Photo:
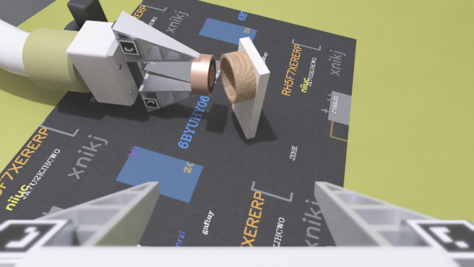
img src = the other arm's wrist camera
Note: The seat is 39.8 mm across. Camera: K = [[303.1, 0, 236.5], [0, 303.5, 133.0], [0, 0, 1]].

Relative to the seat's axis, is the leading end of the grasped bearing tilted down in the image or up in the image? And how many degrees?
18° down
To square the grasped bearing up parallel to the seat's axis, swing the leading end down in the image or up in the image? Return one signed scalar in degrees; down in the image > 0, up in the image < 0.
-18
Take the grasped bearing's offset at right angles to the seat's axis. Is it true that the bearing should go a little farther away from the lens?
No
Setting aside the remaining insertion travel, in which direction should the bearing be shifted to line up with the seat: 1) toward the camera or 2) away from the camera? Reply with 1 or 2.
1
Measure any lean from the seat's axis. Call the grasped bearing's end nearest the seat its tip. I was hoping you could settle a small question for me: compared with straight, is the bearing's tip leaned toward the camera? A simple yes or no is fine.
Yes
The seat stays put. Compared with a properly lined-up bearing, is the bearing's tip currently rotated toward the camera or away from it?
The tip is rotated 25° toward the camera.
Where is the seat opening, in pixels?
[227, 79]
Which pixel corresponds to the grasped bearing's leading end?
[212, 76]
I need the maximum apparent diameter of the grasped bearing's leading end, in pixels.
42
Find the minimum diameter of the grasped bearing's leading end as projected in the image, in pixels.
8
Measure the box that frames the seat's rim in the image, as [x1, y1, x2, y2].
[220, 57, 235, 100]
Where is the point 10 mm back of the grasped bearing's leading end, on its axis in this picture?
[201, 74]
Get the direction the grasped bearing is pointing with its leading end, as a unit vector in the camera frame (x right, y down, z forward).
[0.99, 0.12, -0.10]
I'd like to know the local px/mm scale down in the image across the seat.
1.1
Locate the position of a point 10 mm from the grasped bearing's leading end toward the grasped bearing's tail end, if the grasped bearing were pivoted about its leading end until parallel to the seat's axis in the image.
[201, 78]
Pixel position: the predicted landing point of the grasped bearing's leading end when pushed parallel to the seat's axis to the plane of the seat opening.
[222, 73]
